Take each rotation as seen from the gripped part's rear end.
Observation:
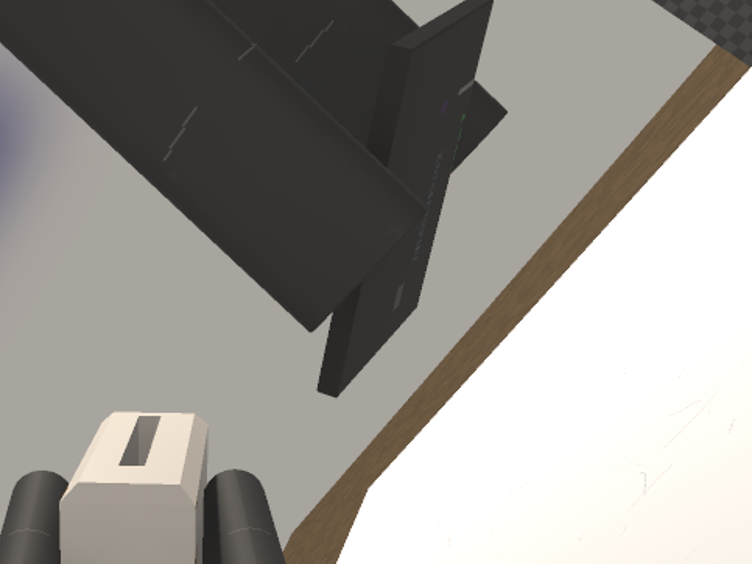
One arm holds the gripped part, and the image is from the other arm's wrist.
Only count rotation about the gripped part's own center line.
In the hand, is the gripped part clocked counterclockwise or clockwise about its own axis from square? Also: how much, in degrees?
3° clockwise
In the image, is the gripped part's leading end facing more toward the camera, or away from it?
Away
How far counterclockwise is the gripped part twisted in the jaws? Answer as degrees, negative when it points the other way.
-3
